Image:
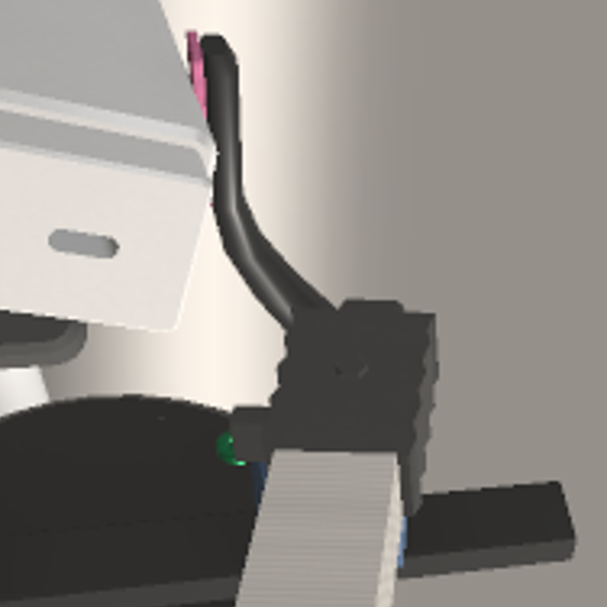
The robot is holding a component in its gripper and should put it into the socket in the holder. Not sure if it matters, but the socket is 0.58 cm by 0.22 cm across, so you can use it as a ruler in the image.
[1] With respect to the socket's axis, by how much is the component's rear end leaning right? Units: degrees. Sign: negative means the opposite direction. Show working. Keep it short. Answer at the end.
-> Tip at [372, 307]
30 mm back along its center line: [324, 566]
If it were straight, that would be at [481, 551]
The difference has a component of 153.0 px left
At about 14.6 px/mm, that's 153.0 / 14.6 = 10.5 mm
Its rear end leans asin(10.5 / 30) = 20° that way, so its tip points right
Answer: -20
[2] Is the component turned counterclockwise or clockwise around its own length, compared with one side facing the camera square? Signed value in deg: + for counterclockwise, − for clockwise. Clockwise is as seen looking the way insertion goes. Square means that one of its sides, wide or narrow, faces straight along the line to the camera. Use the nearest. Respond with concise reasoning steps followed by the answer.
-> Across its tip, its midline runs from [340, 306] to [405, 308]
Square to the camera, that would run from [340, 300] to [404, 314]
So it's rolled about 13° counterclockwise
Answer: +13
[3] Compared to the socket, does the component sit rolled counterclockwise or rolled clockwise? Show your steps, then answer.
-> Across its tip, its midline runs from [340, 306] to [405, 308]
Matched to the socket, that would run from [341, 296] to [403, 318]
So it's rolled about 22° counterclockwise
Answer: counterclockwise
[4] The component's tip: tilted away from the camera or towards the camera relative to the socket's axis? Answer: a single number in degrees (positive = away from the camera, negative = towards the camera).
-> +3
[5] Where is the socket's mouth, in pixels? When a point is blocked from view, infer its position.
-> [83, 244]
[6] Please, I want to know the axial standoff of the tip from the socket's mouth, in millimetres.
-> 20.5 mm
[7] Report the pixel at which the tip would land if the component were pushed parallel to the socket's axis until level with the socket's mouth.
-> [313, 174]
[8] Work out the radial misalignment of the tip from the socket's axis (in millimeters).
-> 20.5 mm
